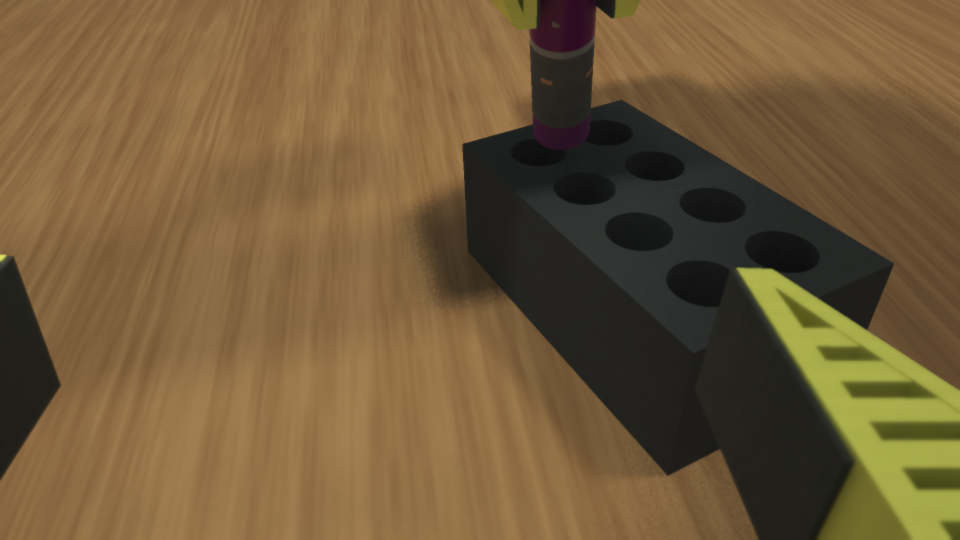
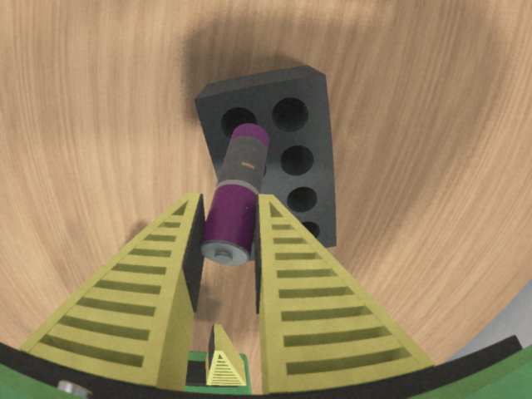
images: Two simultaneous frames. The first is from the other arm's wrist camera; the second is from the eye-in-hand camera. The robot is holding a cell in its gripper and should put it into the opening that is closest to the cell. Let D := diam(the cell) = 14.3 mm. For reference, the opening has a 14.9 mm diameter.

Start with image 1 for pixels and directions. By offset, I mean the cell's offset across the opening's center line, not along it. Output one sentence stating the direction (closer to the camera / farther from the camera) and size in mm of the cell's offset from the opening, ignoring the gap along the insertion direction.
The cell is 1 mm closer to the camera.
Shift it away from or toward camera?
Away
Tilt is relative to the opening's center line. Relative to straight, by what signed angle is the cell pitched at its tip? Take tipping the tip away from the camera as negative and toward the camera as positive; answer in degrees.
-19°
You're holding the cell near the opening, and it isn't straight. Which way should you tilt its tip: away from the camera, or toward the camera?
toward
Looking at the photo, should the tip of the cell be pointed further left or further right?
It should be pointed further left.
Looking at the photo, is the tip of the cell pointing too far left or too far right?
It's pointing too far right.
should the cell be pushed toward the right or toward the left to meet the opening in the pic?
toward the left
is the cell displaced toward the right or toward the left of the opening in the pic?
toward the right
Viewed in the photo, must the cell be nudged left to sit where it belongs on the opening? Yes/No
Yes
